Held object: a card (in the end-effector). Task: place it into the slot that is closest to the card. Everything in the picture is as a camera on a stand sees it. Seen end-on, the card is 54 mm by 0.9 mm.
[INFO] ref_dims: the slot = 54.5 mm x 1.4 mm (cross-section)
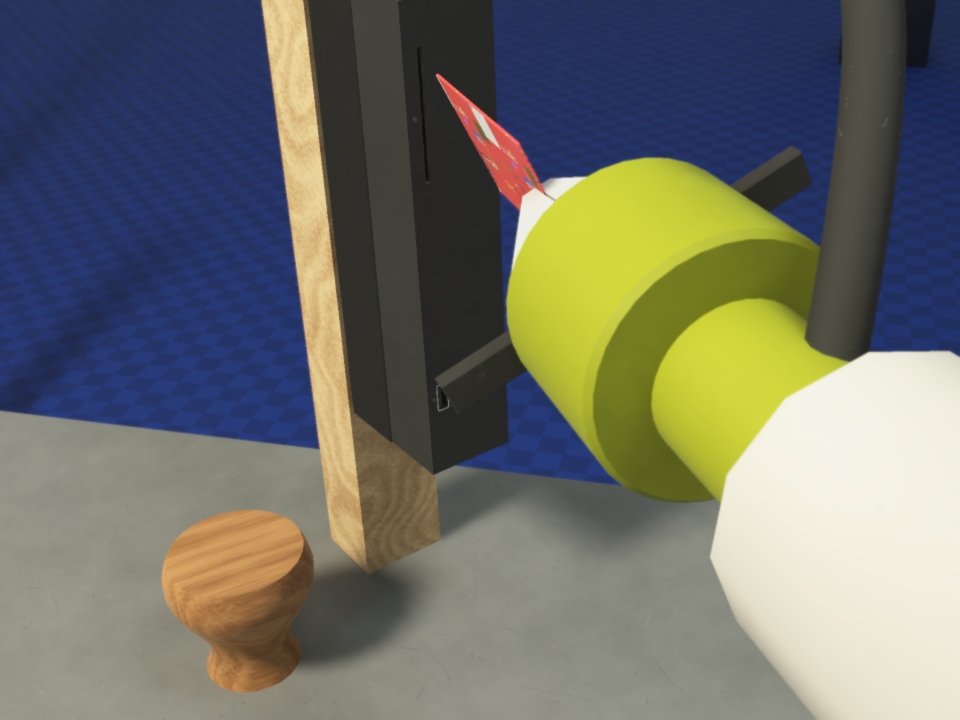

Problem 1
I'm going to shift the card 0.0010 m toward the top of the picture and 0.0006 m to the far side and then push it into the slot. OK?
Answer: No. That move goes the wrong way. Swing the card's tail end 8° toward the top of the picture and 15° to the far side, pivoting on its tip. Roll it 25° clockwise, as seen from its tail end. Shift the card 0.0010 m toward the bottom of the picture and 0.0006 m to the far side. Then guide it straight in.
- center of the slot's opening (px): [423, 117]
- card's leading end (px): [469, 134]
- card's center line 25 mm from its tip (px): [491, 154]
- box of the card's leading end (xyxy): [437, 76, 500, 188]
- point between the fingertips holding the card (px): [545, 205]
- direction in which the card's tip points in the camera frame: [-0.32, -0.45, 0.84]

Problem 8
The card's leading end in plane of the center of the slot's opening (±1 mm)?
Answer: no
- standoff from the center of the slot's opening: 0.0317 m
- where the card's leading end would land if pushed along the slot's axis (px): [423, 114]
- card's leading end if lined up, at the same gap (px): [469, 137]
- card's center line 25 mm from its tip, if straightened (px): [509, 151]
